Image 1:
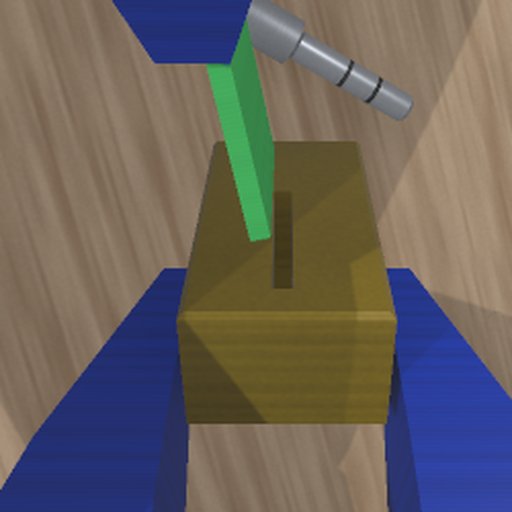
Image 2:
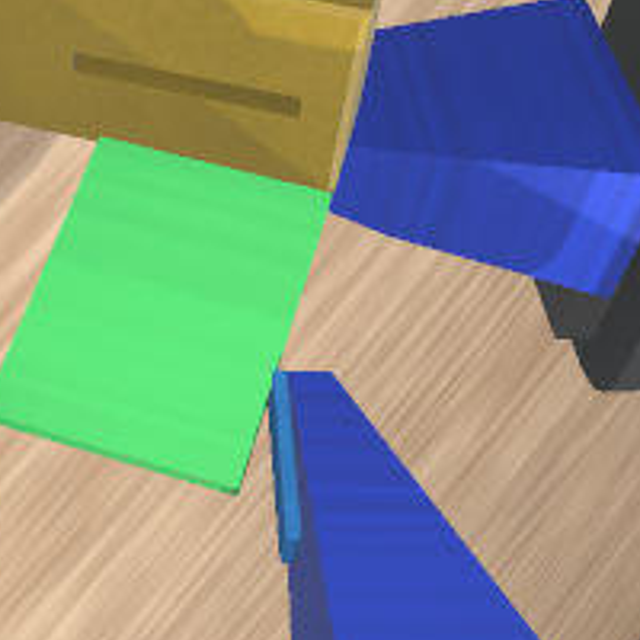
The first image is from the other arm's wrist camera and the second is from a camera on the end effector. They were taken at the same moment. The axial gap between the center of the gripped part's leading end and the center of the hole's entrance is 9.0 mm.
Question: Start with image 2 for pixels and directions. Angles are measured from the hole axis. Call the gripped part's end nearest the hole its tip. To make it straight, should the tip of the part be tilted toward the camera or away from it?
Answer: The tip should be tilted 11° away from the camera.

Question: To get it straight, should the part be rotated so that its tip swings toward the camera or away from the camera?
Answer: Away from the camera

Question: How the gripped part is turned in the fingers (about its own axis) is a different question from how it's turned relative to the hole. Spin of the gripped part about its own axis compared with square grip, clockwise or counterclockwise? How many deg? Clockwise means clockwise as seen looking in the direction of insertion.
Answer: Counterclockwise, 4°

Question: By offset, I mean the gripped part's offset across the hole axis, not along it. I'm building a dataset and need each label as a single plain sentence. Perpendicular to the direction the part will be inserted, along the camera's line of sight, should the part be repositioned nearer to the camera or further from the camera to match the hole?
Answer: It should be repositioned nearer to the camera.
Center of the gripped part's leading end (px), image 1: (264, 191)
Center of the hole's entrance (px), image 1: (282, 234)
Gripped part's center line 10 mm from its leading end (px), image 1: (245, 107)
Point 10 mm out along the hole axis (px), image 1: (282, 162)
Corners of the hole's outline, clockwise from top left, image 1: (274, 191), (292, 191), (293, 288), (271, 288)
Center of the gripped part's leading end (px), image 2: (213, 168)
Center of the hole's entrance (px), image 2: (184, 84)
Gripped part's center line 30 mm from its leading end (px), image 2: (115, 434)
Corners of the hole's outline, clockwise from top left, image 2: (73, 52), (301, 98), (298, 117), (73, 71)
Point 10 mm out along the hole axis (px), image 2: (157, 148)
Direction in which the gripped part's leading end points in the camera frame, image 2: [0.32, -0.86, 0.40]
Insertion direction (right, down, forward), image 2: [0.30, -0.77, 0.57]
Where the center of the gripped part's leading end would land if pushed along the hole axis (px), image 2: (235, 110)
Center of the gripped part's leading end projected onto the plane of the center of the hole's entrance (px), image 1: (265, 258)

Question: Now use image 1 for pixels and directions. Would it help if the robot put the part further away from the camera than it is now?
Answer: Yes

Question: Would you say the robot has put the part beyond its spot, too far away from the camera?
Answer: No

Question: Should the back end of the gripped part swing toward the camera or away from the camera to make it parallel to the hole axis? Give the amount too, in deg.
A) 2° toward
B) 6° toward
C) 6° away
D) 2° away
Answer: A

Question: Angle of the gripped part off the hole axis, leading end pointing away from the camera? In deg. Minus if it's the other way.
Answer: -2
